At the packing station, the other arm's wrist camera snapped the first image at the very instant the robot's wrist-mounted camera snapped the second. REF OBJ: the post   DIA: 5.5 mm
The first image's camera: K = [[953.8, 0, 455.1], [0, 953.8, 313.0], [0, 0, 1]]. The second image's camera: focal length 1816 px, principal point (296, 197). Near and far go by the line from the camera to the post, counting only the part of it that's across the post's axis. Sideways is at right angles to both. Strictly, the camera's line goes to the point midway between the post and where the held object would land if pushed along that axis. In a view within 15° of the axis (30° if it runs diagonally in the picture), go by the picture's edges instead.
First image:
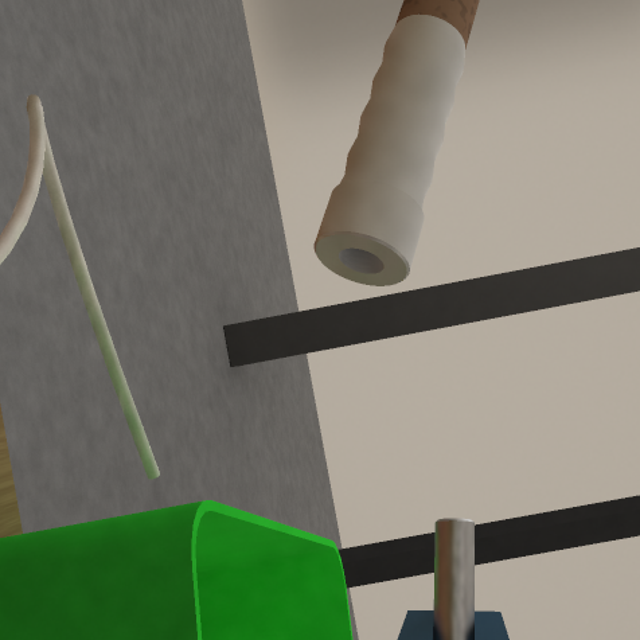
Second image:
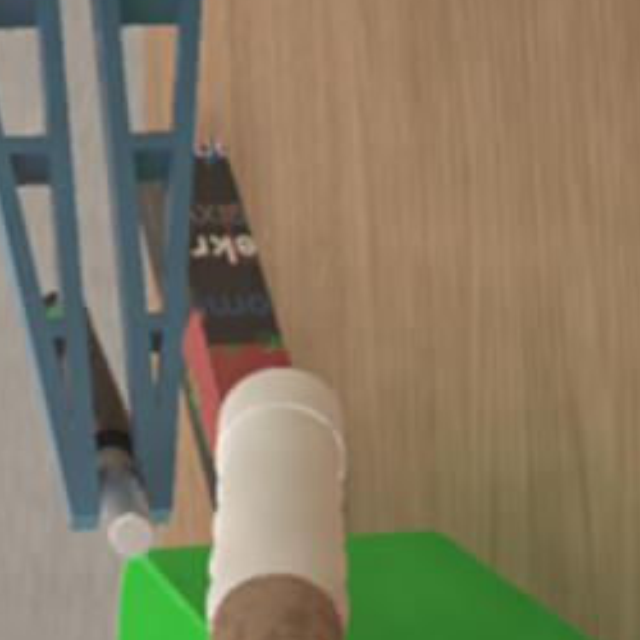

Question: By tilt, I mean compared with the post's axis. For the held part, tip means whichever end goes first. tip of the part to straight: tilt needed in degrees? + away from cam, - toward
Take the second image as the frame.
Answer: +4.0°

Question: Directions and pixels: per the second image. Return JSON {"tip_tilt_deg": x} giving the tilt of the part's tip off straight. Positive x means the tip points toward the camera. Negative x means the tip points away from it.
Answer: {"tip_tilt_deg": 4.0}

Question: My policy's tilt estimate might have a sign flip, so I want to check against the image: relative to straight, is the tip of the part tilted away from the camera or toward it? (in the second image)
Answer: The tip is tilted toward the camera.

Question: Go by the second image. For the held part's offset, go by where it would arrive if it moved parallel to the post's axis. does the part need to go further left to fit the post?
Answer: yes

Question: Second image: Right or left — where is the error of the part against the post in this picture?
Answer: Right

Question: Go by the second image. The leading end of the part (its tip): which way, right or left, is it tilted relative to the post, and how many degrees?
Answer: Right, 14.6°

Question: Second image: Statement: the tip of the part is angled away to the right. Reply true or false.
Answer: true

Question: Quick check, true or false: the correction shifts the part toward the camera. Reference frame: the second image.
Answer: False
